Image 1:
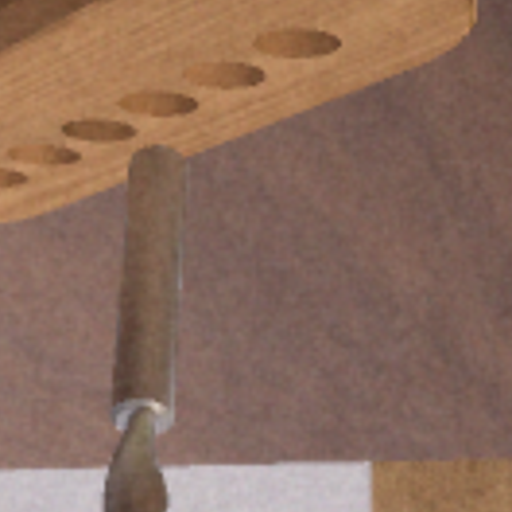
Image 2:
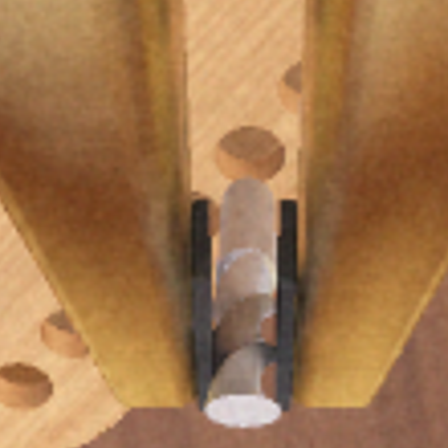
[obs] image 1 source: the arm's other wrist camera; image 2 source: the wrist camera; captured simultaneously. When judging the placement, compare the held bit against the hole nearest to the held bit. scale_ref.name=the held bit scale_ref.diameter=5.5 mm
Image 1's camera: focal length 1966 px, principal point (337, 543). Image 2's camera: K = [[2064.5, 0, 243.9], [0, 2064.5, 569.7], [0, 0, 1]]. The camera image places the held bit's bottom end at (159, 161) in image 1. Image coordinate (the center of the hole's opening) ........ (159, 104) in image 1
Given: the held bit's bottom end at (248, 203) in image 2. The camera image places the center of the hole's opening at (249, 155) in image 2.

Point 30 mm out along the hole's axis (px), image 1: (156, 430)
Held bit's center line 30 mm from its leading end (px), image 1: (140, 433)
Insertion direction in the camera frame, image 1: [0.00, -1.00, 0.09]
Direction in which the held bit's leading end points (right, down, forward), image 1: [0.01, -0.86, 0.50]
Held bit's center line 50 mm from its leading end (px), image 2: (244, 351)
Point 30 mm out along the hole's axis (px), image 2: (250, 356)
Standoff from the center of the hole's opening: 5 mm
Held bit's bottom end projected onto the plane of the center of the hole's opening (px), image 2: (248, 175)
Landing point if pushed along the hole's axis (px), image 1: (159, 112)
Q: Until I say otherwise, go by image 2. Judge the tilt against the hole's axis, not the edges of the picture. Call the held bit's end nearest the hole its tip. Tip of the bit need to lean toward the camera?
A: Yes
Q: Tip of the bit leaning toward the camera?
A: No
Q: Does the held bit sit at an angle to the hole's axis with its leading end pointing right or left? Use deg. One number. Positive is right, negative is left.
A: 0
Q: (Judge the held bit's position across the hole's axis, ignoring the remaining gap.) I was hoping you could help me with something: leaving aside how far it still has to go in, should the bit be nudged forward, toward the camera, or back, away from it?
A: forward
